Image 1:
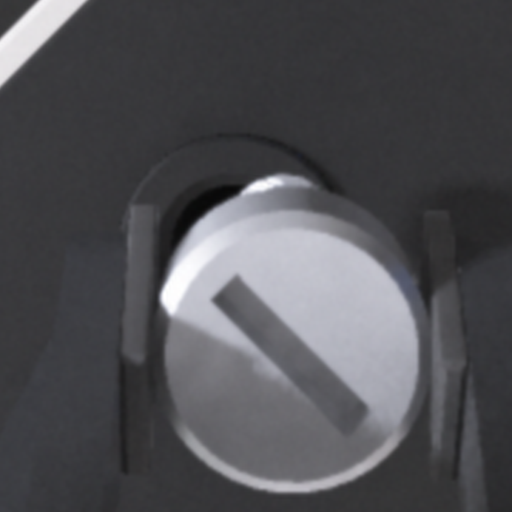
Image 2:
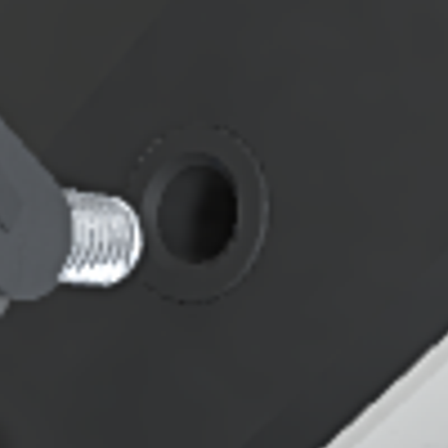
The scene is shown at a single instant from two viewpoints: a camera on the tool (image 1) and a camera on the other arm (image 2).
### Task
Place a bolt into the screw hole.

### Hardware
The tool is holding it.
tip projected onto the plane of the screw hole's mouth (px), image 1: (283, 205)
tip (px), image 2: (108, 241)
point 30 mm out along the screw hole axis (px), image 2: (6, 180)
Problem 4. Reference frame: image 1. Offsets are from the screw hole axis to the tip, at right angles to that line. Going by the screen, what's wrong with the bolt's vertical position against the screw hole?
It's high
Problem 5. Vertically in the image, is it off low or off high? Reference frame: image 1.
High
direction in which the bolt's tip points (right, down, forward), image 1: [0.01, 0.01, 1.00]
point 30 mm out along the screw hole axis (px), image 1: (223, 360)
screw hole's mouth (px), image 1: (234, 251)
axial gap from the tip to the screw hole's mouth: 9 mm
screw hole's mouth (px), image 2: (189, 213)
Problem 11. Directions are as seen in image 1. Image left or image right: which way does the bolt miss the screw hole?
Image right
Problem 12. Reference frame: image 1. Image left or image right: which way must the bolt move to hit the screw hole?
Image left
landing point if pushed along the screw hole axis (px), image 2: (155, 247)
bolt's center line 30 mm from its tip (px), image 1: (290, 333)
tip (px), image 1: (283, 230)
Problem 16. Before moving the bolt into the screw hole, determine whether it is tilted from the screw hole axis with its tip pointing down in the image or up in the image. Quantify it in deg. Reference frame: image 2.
up, 1.0 degrees
